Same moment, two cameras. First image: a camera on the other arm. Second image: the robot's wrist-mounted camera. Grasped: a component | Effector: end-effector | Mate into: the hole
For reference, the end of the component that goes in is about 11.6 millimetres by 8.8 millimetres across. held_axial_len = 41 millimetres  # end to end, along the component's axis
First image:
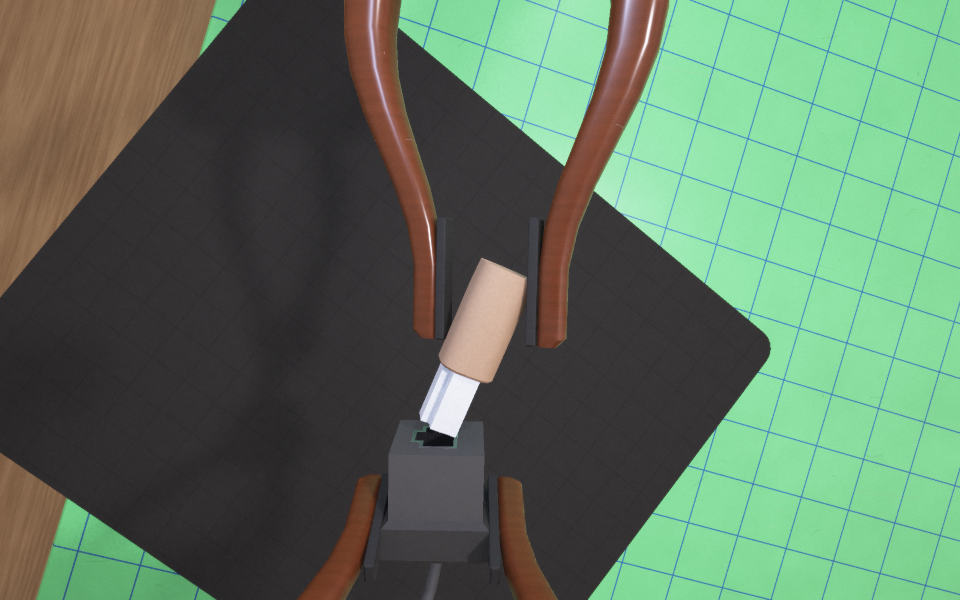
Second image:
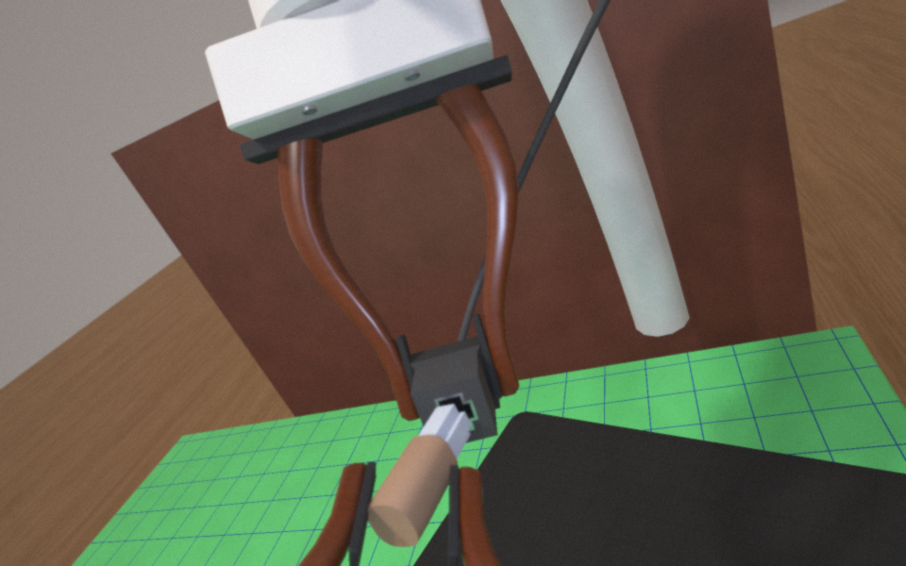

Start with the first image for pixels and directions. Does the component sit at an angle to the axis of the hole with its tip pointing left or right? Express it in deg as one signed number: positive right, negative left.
-22

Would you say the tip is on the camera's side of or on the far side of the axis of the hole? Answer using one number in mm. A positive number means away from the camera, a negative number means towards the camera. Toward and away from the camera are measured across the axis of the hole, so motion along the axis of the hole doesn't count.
-0.2

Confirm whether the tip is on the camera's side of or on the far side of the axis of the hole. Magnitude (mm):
0.2 mm to the camera's side

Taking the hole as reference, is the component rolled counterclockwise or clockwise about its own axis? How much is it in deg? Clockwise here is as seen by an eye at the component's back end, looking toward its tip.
9° counterclockwise

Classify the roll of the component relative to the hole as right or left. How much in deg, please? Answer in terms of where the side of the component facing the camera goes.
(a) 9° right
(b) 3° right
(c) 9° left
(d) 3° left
a

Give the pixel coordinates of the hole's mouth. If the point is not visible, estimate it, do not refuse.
[439, 436]

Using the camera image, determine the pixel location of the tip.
[440, 424]

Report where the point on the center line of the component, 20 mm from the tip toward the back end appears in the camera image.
[472, 351]

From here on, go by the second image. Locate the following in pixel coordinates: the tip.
[453, 420]

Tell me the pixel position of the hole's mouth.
[454, 414]

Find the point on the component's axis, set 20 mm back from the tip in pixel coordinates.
[427, 465]

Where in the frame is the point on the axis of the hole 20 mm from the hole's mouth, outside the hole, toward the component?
[453, 454]

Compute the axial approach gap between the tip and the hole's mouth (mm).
3.3

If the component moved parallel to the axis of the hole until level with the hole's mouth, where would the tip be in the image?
[453, 414]

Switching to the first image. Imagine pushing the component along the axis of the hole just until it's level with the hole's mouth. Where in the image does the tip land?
[440, 437]

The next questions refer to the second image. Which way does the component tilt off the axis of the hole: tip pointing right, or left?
Right

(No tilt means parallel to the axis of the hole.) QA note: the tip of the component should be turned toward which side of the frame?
Left
